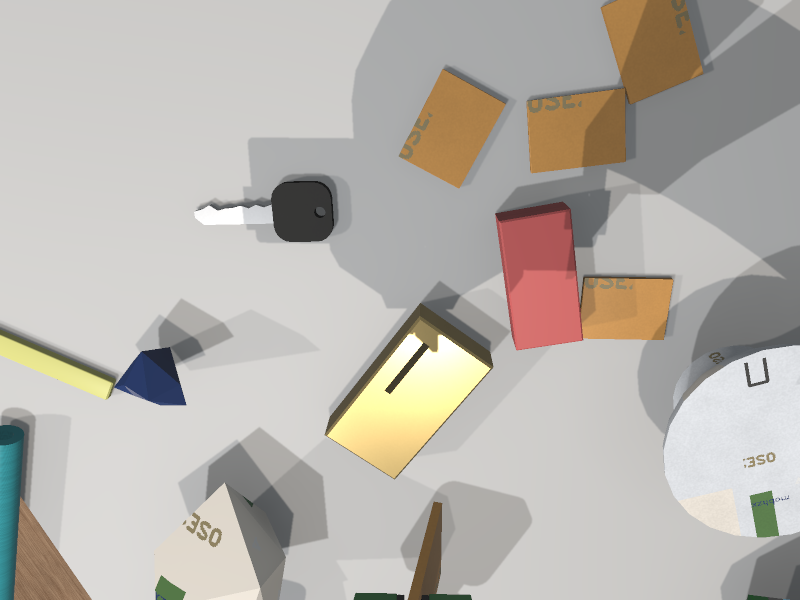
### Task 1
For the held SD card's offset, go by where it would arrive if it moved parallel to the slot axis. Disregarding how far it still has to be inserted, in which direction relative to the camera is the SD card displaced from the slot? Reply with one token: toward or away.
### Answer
away

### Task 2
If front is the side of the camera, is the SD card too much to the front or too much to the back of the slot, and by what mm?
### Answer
Too much to the back, 6.3 mm.

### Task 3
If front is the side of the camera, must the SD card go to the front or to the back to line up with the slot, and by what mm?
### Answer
To the front, 6.3 mm.

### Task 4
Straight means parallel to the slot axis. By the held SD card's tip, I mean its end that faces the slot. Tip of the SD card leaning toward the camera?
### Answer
Yes

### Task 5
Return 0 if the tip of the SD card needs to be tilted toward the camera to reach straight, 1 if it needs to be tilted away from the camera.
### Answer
1

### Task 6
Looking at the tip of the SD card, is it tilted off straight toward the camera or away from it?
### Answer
Toward

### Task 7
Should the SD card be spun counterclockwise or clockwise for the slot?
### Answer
Clockwise

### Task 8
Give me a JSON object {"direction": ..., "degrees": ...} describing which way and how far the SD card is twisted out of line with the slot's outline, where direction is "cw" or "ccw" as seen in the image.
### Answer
{"direction": "ccw", "degrees": 36}

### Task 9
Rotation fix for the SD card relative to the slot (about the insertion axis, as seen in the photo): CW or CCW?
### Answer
CW

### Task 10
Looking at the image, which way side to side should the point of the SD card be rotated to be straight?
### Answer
Left

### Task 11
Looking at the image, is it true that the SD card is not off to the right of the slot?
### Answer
No
